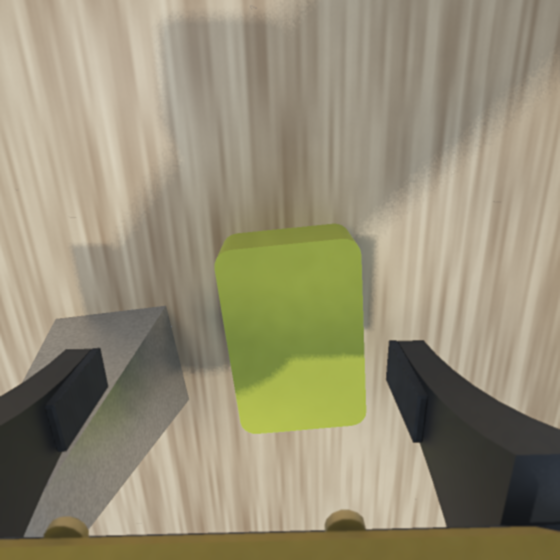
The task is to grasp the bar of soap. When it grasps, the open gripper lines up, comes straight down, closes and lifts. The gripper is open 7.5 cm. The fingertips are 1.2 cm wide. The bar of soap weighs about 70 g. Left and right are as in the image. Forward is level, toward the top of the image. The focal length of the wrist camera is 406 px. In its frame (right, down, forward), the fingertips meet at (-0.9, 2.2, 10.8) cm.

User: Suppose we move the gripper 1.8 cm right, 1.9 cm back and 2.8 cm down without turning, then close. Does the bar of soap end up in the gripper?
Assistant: No

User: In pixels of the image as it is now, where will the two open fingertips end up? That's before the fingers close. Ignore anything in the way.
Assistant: (197, 368) and (412, 362)

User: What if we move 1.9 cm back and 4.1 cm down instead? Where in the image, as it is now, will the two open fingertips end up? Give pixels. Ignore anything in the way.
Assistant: (156, 350) and (354, 345)
